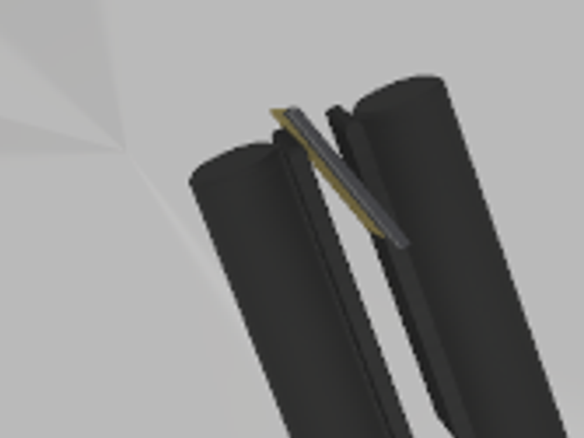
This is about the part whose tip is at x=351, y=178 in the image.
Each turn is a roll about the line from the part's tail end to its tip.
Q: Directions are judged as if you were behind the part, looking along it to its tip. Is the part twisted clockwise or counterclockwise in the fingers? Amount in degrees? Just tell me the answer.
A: clockwise, 18°
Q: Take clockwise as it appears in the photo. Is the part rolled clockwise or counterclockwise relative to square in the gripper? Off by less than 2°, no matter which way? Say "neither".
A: counterclockwise
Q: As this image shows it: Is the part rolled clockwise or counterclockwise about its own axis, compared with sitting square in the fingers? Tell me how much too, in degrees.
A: counterclockwise, 18°
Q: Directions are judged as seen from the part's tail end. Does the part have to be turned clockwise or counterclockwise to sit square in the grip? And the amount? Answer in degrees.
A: counterclockwise, 18°
